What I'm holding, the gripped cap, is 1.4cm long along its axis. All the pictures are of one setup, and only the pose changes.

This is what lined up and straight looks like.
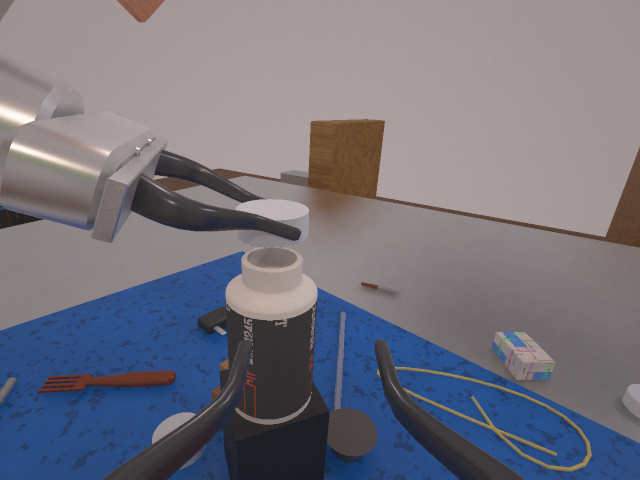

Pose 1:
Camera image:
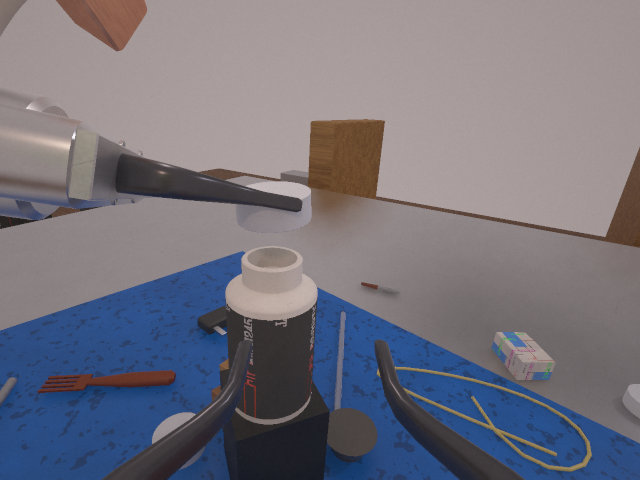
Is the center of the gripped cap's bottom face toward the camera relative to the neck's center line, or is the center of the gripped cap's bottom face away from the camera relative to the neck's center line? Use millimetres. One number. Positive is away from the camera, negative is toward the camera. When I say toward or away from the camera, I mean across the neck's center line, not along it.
-4.2

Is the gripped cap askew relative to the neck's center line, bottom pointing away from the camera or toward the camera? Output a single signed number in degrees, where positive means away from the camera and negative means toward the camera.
3
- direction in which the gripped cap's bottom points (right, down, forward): [0.01, 0.91, 0.42]
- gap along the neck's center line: 24.4 mm

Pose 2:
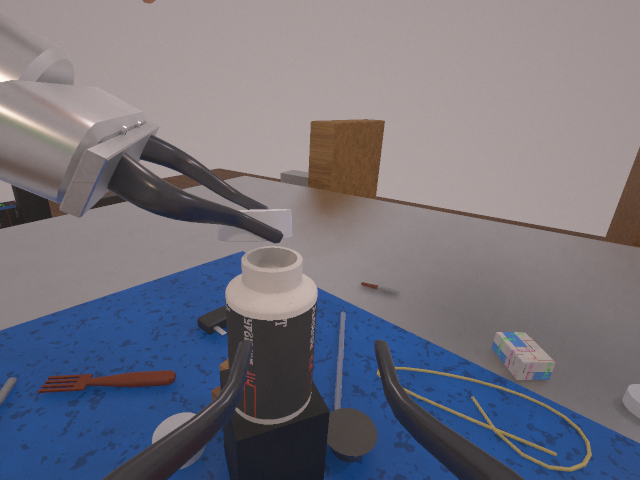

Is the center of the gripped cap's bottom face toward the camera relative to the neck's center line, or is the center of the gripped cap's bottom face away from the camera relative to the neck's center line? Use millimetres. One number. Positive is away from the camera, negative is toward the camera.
-4.7

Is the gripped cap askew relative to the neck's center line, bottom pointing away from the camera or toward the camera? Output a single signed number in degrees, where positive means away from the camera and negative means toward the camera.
-15
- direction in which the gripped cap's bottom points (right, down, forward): [0.02, 0.99, 0.11]
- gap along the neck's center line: 13.7 mm

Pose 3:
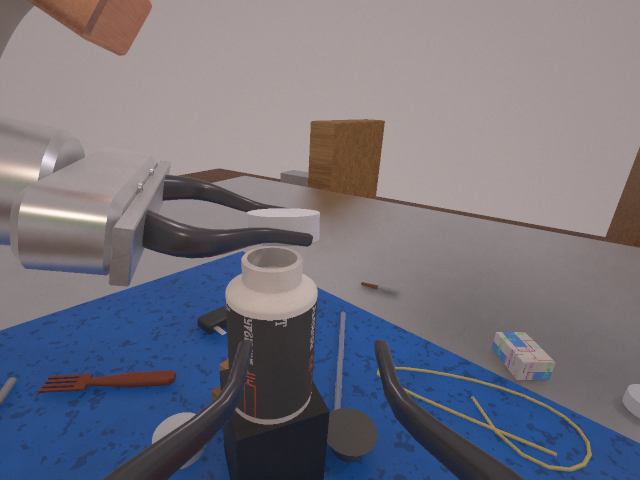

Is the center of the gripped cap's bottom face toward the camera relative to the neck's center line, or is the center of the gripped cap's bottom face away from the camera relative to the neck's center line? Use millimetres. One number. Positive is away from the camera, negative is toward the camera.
-2.9

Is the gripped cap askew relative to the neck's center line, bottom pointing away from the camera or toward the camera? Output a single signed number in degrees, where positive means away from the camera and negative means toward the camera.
-10
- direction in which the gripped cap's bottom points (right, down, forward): [-0.01, 0.98, 0.19]
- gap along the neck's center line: 12.5 mm

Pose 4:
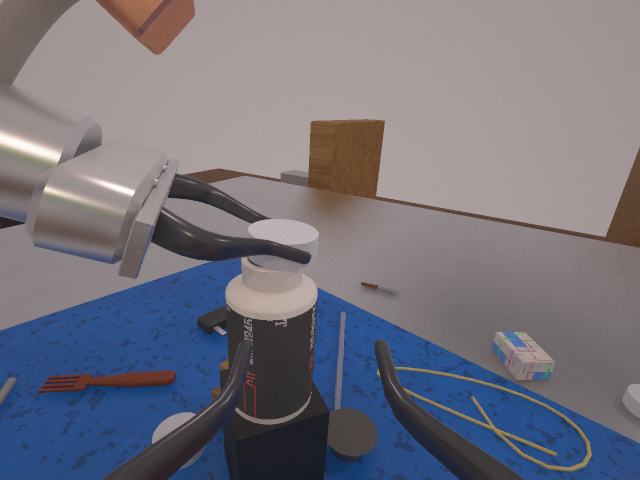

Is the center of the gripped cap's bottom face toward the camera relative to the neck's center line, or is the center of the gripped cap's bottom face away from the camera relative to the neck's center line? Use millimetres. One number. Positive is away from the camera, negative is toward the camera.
0.7

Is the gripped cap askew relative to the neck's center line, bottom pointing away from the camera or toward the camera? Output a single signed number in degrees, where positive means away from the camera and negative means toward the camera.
1
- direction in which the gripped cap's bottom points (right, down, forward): [-0.10, 0.92, 0.37]
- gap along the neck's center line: 1.5 mm

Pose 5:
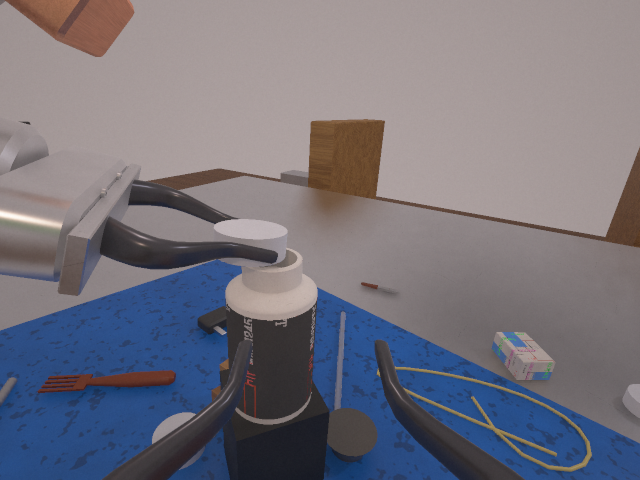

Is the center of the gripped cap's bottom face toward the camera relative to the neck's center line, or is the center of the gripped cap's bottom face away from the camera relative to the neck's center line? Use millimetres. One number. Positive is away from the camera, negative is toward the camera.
-2.8

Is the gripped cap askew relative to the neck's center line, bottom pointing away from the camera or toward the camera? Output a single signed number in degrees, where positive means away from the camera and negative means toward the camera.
-4
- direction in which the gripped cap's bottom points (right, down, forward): [-0.11, 0.95, 0.28]
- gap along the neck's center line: 3.7 mm

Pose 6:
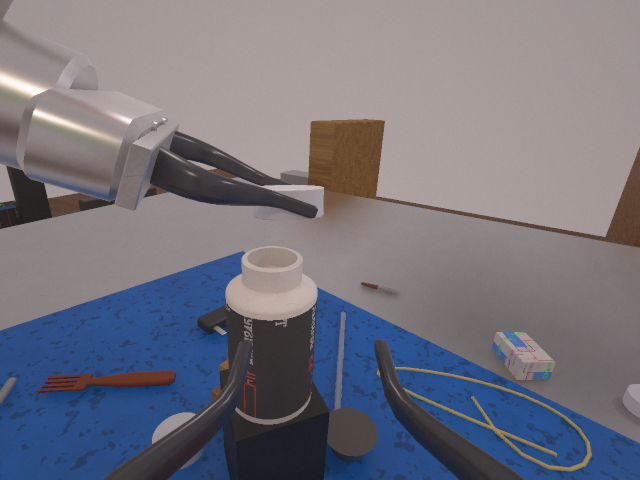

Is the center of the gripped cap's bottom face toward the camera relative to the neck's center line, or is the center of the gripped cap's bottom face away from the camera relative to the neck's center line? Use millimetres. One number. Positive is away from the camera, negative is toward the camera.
0.9

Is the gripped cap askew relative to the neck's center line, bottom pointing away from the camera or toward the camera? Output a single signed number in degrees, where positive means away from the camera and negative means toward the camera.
-9
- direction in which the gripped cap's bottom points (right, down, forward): [0.00, 0.98, 0.22]
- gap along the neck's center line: 25.1 mm

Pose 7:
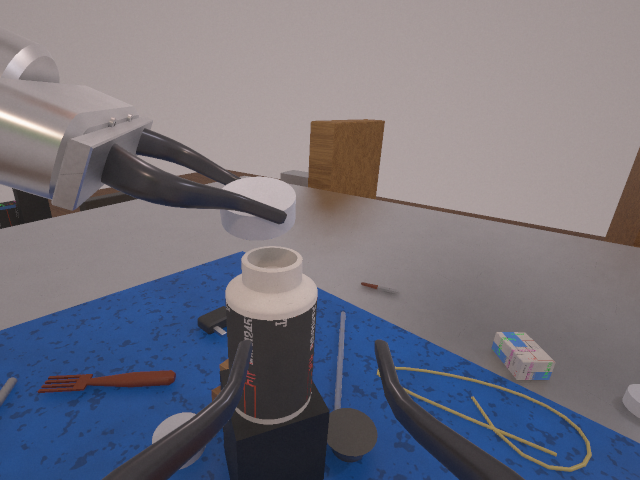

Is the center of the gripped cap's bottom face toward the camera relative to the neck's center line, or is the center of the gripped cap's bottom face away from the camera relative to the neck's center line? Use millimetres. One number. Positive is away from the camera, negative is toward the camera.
-1.2

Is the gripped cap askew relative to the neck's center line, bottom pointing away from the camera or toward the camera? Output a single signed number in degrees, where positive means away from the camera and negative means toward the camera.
16
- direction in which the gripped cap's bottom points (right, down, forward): [-0.05, 0.79, 0.61]
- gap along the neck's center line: 23.3 mm
